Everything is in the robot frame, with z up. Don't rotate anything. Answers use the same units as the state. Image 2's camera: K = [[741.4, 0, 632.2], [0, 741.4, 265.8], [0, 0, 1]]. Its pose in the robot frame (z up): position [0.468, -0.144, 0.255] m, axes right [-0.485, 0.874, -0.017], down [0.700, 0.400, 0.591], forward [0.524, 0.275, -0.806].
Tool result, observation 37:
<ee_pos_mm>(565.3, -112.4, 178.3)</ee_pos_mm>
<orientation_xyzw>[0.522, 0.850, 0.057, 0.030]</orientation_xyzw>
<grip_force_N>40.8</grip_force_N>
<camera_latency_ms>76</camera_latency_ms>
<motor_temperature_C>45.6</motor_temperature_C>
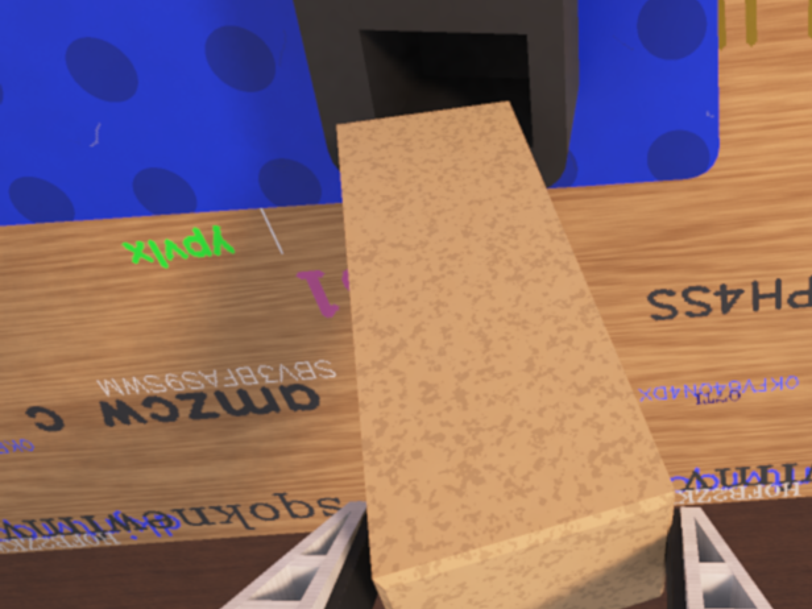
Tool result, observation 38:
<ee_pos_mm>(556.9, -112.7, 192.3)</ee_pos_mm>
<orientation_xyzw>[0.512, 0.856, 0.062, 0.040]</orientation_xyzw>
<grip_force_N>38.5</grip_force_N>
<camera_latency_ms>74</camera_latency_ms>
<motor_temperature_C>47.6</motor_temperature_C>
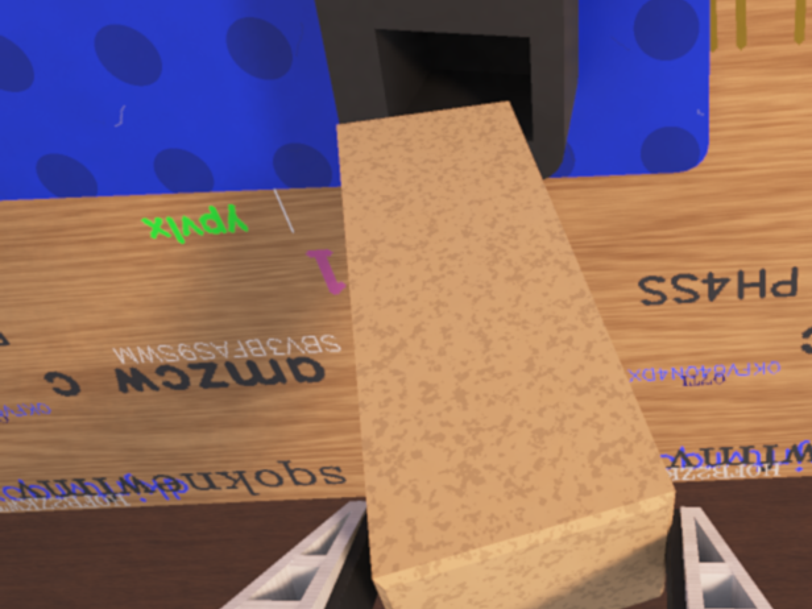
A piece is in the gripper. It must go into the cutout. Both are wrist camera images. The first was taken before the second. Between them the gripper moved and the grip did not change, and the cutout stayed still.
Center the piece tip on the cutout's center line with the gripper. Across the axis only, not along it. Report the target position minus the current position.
(-7.3, -2.7, 0.0)
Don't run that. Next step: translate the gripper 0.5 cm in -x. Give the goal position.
(551.9, -112.7, 192.3)
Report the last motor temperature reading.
47.6 C
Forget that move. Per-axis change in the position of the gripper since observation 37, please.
(-8.4, -0.3, 14.0)
